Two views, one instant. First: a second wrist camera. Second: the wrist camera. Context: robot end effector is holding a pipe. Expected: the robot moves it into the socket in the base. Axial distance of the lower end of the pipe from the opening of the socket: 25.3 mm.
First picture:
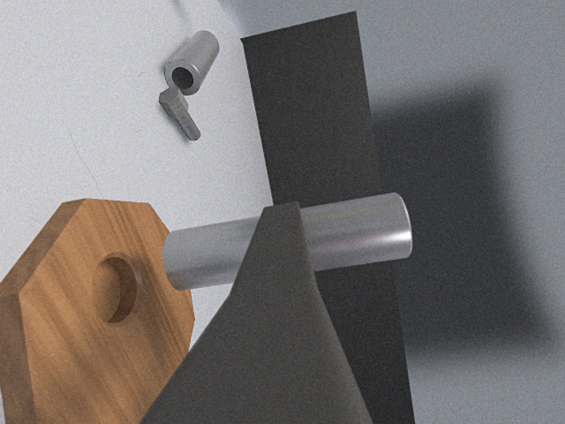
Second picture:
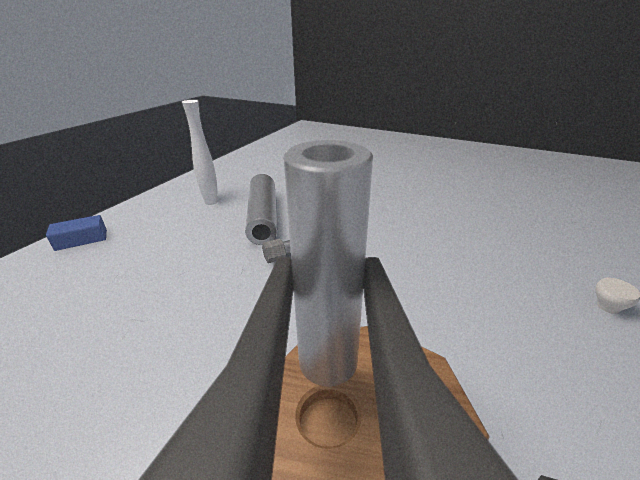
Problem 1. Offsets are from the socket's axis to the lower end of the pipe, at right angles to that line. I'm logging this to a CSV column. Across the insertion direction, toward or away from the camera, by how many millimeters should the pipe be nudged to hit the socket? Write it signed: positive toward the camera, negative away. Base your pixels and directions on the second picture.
14.2
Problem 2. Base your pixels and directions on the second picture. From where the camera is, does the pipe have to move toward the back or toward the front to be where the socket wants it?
front
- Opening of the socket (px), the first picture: (120, 288)
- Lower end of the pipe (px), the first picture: (179, 259)
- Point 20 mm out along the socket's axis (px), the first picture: (159, 282)
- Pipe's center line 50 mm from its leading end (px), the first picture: (276, 244)
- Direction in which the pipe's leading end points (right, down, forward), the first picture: [-0.98, 0.17, 0.11]
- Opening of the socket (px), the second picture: (328, 413)
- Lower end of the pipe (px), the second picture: (328, 359)
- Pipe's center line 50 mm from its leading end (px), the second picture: (328, 286)
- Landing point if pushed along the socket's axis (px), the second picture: (328, 389)
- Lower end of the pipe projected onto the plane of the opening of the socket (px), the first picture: (133, 267)
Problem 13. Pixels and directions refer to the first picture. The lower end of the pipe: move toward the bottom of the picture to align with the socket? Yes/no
Yes
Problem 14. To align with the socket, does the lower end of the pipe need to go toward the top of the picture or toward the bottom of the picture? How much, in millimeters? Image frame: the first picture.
Down, 9.2 mm
